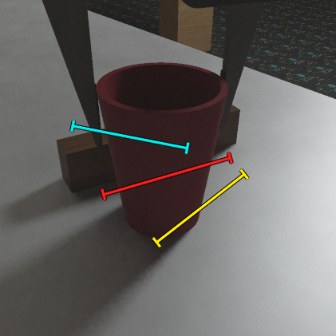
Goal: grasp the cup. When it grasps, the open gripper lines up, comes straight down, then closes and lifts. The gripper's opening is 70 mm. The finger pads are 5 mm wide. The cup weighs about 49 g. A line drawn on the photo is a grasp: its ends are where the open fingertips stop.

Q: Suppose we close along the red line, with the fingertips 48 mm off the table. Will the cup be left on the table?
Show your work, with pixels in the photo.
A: Open fingertips: (103, 194) and (230, 157)
Way in: clear.
The fingers overlap it by 35 mm from their tips.
They only catch its edge, so the first finger pushes it aside.
Answer: Yes.
